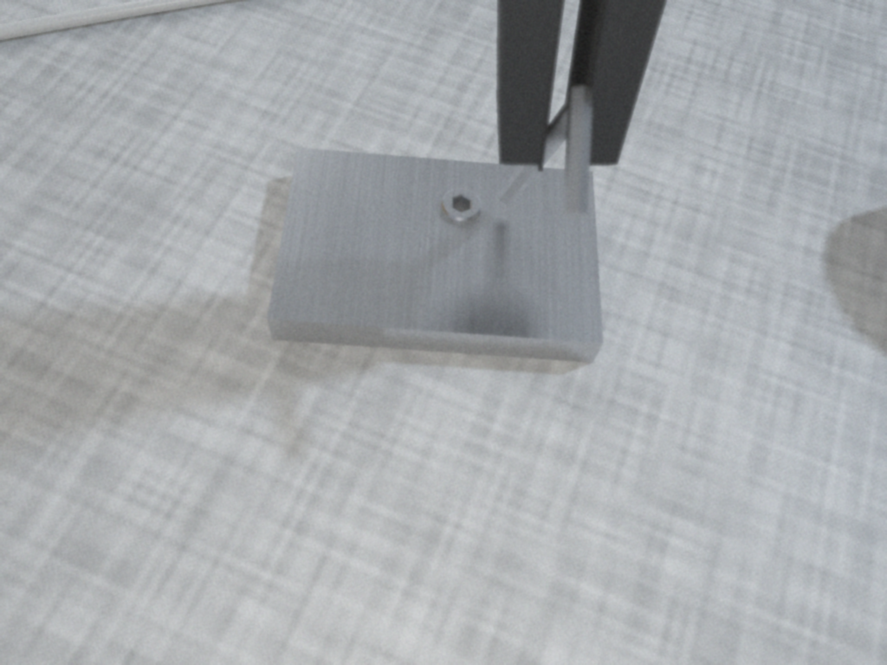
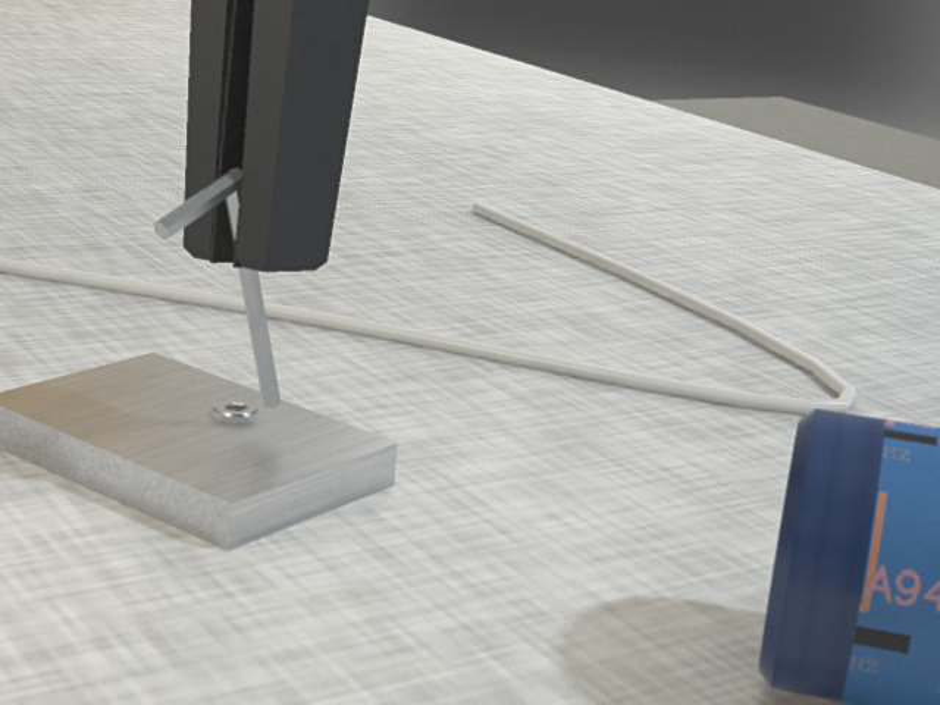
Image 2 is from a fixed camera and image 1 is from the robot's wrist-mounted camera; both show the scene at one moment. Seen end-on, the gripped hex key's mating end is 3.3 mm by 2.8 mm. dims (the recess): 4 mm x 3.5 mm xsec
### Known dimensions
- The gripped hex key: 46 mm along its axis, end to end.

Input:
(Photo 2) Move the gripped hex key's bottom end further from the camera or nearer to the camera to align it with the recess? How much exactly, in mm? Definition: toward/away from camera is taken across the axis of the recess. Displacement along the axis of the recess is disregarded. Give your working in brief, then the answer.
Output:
Photo 2: bottom at [271, 403], recess at [235, 406]
Photo 1: bottom at [507, 196], recess at [461, 203]
Let g be the gap along the axis, d the offset away from photo 2's camera, and s the offset to the right in photo 2
s ≈ 6.1 mm
In photo 2 it looks 0.9 mm out along the axis: 0.94 g + 0.35 d = 0.9
In photo 1 it looks 8.4 mm across the axis (right is positive): -0.74 d + 0.67 s = 8.4
Solving: g = 3.1 mm, d = -5.8 mm
Answer: further, 5.8 mm
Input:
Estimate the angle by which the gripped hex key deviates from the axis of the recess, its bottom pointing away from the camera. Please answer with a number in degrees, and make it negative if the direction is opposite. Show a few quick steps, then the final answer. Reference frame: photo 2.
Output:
If it were straight, the gripped hex key would be seen about 70° from end-on
It's seen about 51° from end-on
Its back end leans 70 - 51 = 19° nearer to the camera, so its bottom points further from the camera
Answer: 19
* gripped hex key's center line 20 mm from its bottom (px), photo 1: [533, 162]
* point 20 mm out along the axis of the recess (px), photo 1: [472, 130]
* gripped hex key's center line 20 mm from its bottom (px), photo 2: [255, 308]
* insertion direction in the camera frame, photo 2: [-0.09, 0.95, 0.31]
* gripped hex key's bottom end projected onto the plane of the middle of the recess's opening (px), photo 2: [270, 420]
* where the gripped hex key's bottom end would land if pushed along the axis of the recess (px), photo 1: [504, 206]
